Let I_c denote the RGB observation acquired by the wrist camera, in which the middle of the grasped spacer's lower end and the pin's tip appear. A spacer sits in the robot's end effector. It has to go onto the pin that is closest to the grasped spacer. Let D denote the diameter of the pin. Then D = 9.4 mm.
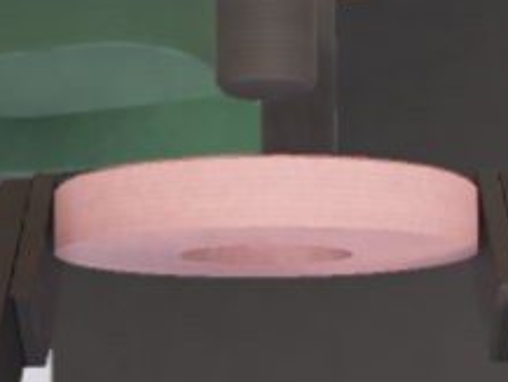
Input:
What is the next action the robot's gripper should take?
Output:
It's lined up and straight, so slide it straight on.

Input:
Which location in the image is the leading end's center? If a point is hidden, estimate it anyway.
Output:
(265, 194)

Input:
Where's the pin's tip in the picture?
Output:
(266, 90)

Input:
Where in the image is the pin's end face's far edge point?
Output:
(266, 100)

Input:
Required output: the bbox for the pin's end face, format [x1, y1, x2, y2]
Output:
[222, 79, 309, 100]

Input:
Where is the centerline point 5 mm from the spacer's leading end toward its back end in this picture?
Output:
(266, 249)

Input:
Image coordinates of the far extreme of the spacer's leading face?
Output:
(266, 224)

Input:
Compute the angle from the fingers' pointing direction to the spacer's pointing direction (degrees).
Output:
43.8

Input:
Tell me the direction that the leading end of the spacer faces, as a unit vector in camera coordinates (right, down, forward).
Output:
[-0.01, -1.00, 0.07]

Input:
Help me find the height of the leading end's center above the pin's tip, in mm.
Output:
10

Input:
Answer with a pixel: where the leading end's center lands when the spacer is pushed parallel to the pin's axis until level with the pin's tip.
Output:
(264, 86)

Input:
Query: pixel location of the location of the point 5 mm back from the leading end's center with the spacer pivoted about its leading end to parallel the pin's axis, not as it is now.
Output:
(266, 249)
